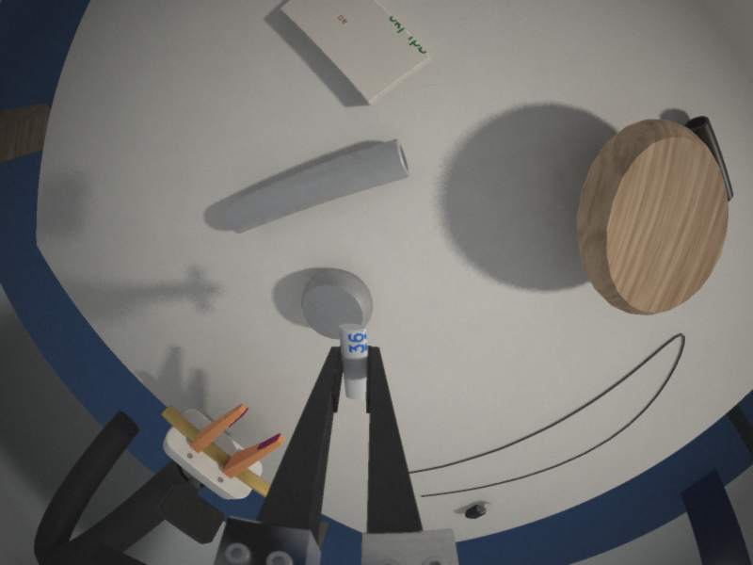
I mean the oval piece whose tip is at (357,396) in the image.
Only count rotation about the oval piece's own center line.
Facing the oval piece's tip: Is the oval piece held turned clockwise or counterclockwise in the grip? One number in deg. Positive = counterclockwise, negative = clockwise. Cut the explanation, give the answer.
+10

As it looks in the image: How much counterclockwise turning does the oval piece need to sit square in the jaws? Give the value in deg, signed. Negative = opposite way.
+10
